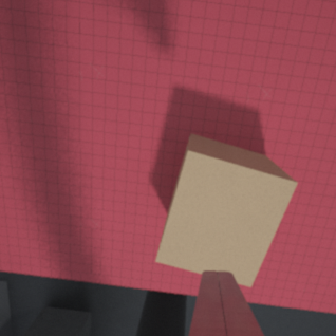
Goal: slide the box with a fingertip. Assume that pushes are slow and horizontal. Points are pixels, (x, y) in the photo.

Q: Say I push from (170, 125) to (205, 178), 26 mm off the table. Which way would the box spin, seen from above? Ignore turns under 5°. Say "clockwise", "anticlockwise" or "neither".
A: clockwise
